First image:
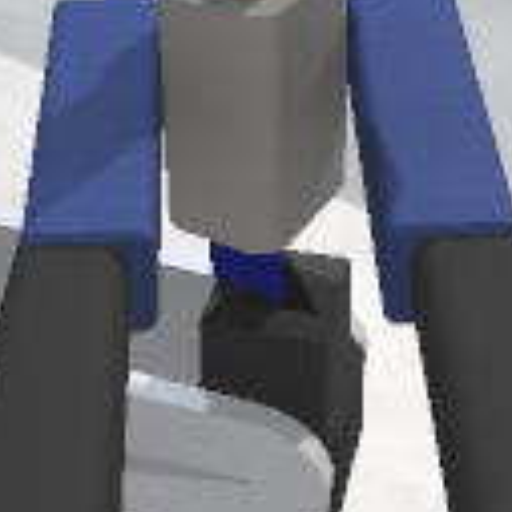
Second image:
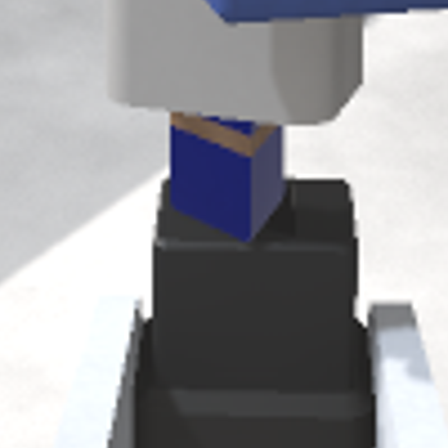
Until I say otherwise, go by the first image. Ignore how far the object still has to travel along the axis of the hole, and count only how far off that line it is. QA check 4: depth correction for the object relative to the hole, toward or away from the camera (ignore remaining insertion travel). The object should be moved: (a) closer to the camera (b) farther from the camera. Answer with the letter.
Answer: a
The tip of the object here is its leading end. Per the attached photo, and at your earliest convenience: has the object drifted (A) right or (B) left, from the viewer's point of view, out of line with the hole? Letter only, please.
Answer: B
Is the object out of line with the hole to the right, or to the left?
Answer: left
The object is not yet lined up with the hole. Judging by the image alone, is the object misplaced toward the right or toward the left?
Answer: Toward the left
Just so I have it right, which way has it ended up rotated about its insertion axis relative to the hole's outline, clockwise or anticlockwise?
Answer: Clockwise
